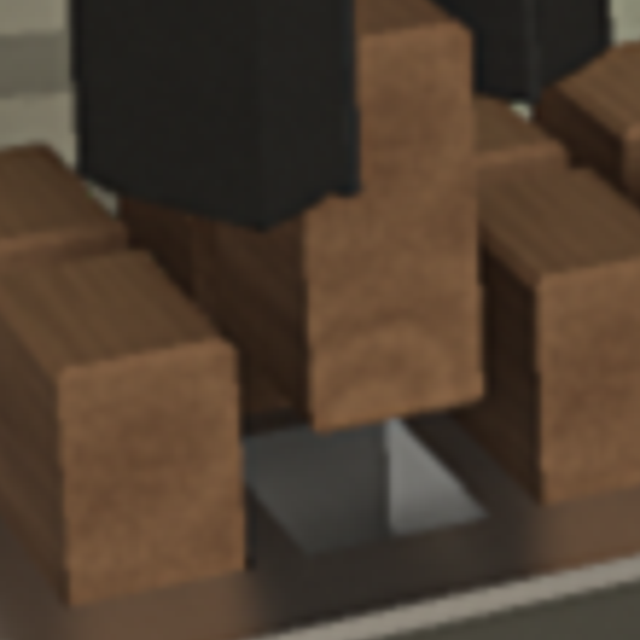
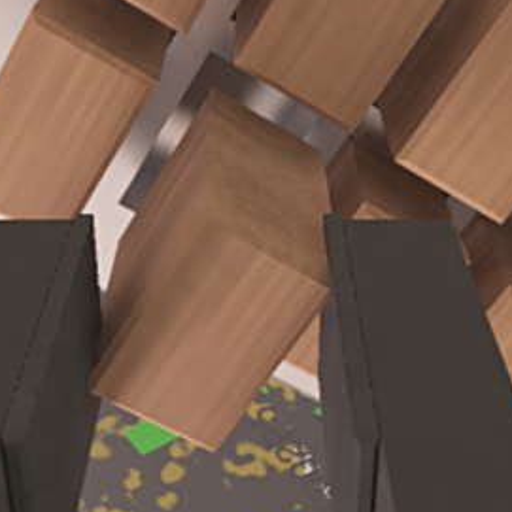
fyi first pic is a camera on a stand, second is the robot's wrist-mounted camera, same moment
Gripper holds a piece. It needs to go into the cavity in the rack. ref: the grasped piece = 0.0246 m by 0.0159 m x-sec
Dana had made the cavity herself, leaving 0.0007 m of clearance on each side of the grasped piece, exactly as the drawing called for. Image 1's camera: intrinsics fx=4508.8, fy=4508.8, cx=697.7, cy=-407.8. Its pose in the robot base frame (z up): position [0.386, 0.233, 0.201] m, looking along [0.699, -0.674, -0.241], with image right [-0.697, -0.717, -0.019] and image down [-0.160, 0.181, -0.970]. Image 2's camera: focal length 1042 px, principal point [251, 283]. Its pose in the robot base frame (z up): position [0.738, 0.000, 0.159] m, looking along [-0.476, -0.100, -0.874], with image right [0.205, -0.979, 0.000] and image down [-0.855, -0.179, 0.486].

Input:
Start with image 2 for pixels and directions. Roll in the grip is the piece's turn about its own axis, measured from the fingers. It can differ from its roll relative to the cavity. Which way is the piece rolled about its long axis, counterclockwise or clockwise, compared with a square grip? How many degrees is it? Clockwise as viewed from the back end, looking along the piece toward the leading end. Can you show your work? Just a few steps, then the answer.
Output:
Across its leading end, its midline runs from [170, 167] to [263, 219]
Square in the fingers, that would run from [163, 193] to [271, 193]
So it's rolled about 32° clockwise
Final answer: Clockwise, 32°

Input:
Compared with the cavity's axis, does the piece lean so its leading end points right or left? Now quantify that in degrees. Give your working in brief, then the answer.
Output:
Leading end at [217, 193]
30 mm back along its center line: [210, 311]
If it were straight, that would be at [209, 311]
The difference has a component of 0.1 px right
At about 9.55 px/mm, that's 0.1 / 9.55 = 0.0 mm
Its back end leans asin(0.0 / 30) = 0° that way
Final answer: 0°
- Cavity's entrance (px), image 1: [348, 479]
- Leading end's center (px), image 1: [350, 372]
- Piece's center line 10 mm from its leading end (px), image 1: [346, 269]
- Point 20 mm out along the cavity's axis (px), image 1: [340, 275]
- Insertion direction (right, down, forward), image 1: [0.02, 0.97, 0.24]
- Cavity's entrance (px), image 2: [216, 160]
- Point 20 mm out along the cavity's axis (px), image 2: [211, 223]
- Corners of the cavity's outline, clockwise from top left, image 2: [210, 50], [319, 115], [221, 260], [117, 203]
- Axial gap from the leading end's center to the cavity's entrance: 10.4 mm
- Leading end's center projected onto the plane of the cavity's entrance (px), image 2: [219, 162]
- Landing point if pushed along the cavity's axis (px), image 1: [354, 478]

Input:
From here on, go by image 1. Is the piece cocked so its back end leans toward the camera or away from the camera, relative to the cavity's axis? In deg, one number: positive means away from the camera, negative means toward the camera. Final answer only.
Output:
0
